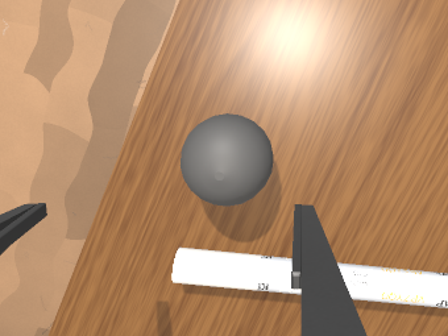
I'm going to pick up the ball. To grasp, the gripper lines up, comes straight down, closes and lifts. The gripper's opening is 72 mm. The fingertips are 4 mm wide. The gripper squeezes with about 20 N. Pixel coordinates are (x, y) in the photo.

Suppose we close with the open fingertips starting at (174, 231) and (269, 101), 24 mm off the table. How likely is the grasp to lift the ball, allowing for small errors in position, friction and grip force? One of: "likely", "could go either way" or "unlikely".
likely
